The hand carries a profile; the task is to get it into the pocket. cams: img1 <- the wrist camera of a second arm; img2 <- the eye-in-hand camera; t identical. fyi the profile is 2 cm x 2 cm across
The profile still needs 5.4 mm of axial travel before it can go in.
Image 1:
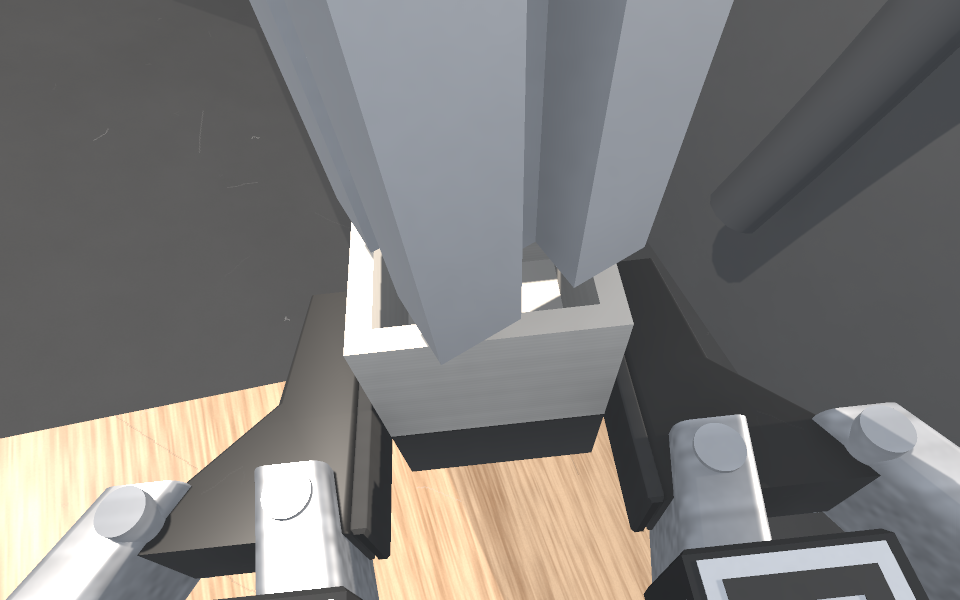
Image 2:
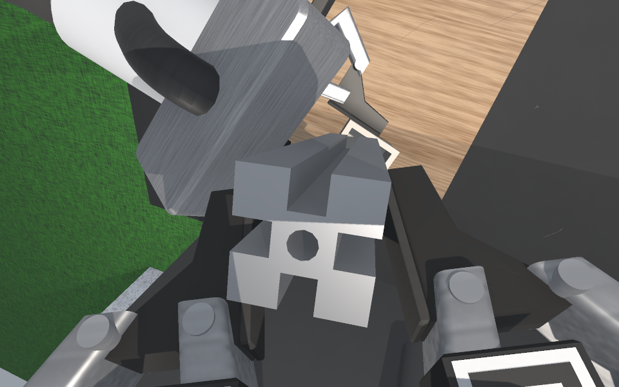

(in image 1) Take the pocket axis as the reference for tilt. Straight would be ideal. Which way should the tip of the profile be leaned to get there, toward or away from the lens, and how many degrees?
Toward the lens, 4°
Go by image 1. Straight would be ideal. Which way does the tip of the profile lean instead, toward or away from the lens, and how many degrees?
Away from the lens, 4°
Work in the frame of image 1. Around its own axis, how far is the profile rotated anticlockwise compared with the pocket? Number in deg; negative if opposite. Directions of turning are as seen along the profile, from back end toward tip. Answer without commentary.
26
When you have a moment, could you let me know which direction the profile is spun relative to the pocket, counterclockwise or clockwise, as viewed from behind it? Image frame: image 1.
Counterclockwise
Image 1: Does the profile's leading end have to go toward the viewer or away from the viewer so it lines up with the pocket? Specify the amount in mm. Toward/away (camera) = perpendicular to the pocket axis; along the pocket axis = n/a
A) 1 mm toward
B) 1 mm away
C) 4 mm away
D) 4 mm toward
C
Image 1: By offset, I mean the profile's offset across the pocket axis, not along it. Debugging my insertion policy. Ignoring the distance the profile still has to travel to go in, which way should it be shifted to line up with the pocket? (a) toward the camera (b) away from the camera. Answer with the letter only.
b
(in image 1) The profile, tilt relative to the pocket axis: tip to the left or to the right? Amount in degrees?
0°
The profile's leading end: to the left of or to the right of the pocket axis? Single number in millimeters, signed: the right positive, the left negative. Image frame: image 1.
1
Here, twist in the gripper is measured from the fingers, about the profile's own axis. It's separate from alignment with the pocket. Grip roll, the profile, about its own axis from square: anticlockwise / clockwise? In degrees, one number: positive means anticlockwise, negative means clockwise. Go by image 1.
-14
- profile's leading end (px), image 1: [483, 221]
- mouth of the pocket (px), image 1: [476, 229]
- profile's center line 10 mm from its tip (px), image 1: [476, 137]
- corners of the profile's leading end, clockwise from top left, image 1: [336, 198], [515, 111], [644, 246], [441, 365]
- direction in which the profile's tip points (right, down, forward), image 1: [0.06, 0.49, 0.87]
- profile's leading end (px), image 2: [350, 159]
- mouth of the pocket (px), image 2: [358, 160]
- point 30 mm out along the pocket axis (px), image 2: [360, 173]
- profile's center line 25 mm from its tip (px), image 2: [346, 166]
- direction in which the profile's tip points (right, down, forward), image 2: [0.17, -0.20, 0.96]
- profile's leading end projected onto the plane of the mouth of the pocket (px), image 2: [350, 157]
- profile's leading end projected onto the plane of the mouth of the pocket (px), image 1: [486, 258]
